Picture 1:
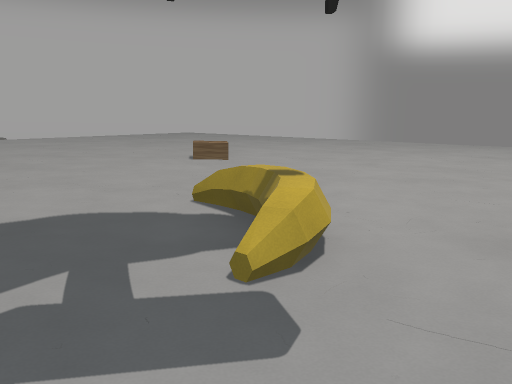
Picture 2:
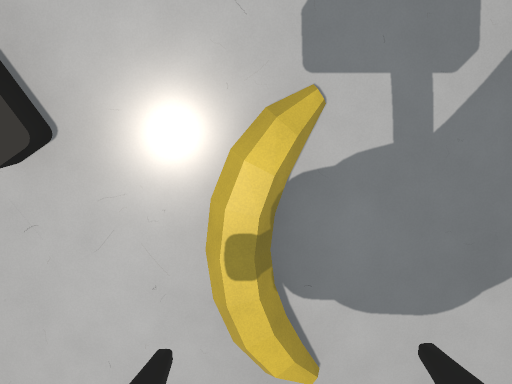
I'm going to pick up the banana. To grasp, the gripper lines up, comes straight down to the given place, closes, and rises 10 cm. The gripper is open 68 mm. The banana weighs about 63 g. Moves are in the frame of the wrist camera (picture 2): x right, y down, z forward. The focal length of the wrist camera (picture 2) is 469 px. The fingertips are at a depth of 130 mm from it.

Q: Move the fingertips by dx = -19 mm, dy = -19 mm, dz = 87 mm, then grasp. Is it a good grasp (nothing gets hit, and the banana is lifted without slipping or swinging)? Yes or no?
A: Yes
